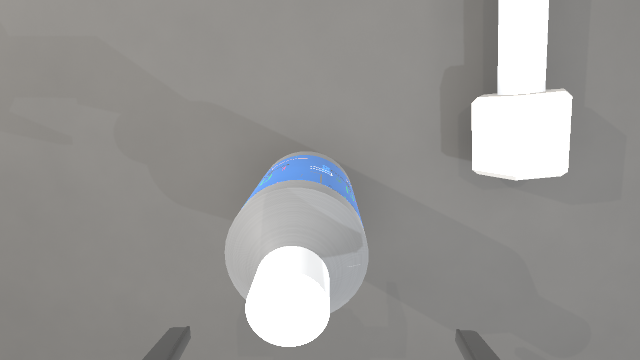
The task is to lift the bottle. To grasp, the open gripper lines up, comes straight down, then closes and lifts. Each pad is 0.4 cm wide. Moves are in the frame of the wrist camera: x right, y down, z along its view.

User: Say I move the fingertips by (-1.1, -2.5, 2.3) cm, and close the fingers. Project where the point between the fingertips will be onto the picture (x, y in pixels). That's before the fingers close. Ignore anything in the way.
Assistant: (292, 241)

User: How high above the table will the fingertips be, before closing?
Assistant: 11.1 cm

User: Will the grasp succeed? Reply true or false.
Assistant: false

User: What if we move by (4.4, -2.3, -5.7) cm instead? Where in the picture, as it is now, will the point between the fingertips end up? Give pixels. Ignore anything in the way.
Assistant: (591, 337)

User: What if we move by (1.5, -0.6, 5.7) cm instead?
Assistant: (354, 270)

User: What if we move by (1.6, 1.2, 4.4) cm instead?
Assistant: (358, 318)

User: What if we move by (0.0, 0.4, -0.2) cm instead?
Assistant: (322, 348)

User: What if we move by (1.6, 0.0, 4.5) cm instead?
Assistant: (357, 290)

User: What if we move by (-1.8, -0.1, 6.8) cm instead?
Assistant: (285, 275)
